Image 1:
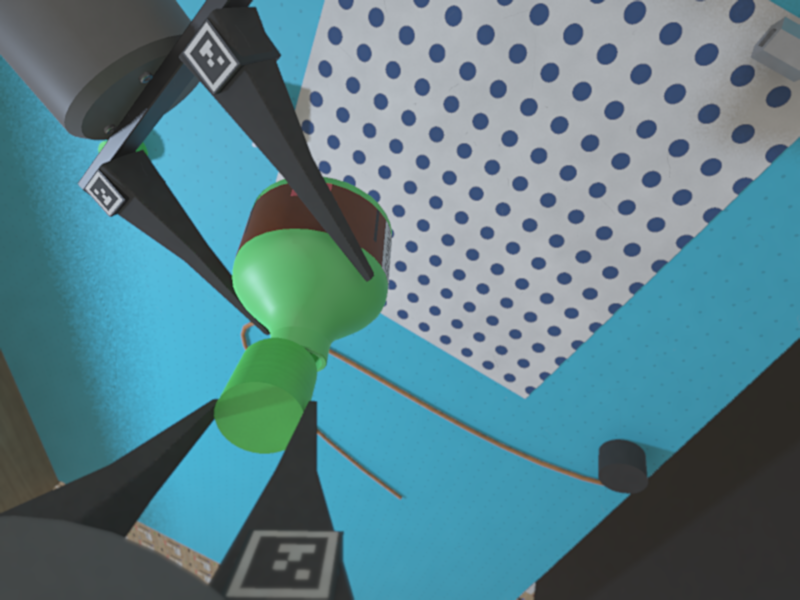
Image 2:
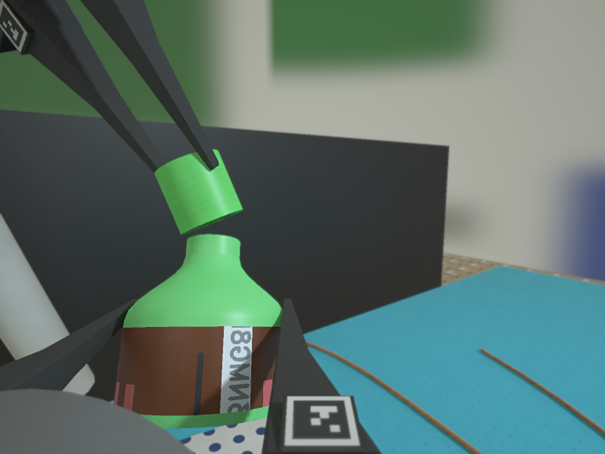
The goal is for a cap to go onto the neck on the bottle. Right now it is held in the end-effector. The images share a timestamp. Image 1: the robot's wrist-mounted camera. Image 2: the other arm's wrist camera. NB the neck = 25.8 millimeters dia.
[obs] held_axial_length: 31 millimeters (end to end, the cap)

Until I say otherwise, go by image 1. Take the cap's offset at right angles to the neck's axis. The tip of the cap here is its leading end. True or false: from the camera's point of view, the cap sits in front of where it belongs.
True
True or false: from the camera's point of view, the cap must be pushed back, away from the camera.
True
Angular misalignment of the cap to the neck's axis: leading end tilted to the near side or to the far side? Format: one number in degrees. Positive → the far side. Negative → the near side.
29.1
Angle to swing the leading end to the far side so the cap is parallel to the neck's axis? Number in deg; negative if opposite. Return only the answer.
-29.1
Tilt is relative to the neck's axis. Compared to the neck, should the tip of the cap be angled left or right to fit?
Left.
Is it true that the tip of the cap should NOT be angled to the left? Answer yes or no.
no
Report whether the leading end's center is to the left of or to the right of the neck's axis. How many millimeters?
left, 6 mm
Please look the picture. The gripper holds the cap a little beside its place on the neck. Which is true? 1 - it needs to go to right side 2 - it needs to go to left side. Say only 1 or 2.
1
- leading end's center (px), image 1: (278, 370)
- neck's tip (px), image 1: (296, 360)
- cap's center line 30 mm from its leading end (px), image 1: (260, 418)
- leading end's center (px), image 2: (212, 221)
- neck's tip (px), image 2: (214, 240)
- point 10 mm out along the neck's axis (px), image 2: (215, 221)
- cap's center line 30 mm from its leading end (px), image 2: (188, 164)
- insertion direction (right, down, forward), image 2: [0.01, 0.96, -0.28]
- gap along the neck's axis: 8 mm
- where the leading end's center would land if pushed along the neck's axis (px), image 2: (211, 237)
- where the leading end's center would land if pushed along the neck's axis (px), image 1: (282, 354)
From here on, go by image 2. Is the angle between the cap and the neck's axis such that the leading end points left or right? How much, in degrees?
right, 25.9°
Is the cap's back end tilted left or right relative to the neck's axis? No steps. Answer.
left
